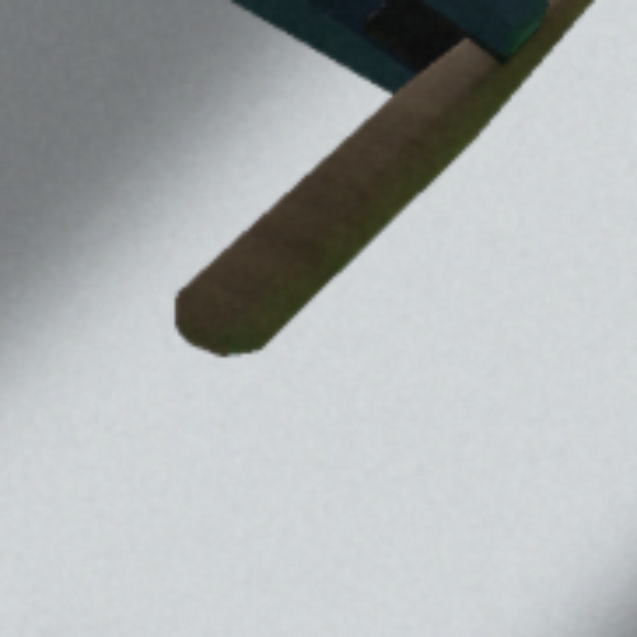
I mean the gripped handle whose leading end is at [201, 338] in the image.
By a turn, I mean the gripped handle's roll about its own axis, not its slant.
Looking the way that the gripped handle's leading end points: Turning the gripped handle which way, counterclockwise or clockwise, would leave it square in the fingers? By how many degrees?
30 deg counterclockwise

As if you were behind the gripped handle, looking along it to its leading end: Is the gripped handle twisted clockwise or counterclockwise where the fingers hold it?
clockwise
